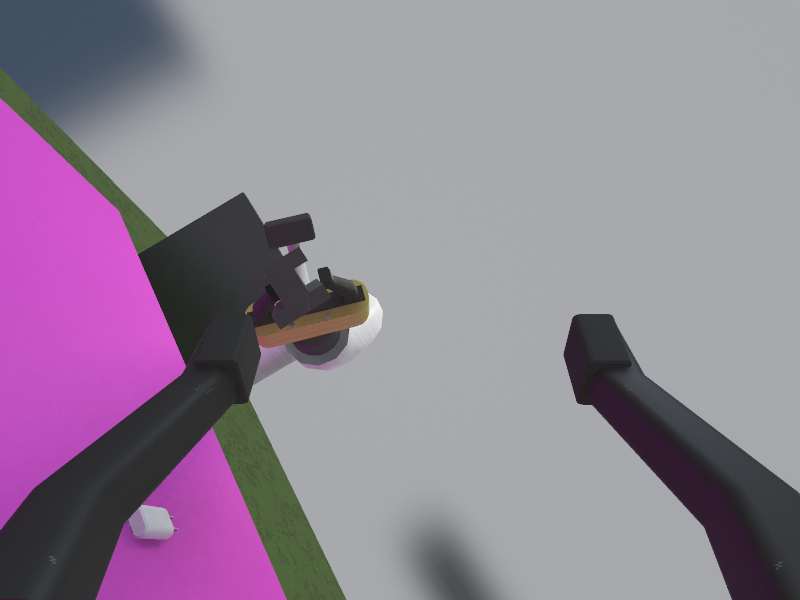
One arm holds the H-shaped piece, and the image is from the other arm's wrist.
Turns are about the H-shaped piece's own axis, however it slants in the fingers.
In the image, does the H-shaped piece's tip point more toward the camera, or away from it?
toward
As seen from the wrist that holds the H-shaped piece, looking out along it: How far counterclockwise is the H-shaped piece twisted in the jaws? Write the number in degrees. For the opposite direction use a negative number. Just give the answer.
-18
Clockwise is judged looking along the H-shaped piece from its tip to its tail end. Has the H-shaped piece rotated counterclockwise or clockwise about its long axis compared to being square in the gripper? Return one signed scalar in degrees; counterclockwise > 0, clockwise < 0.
18
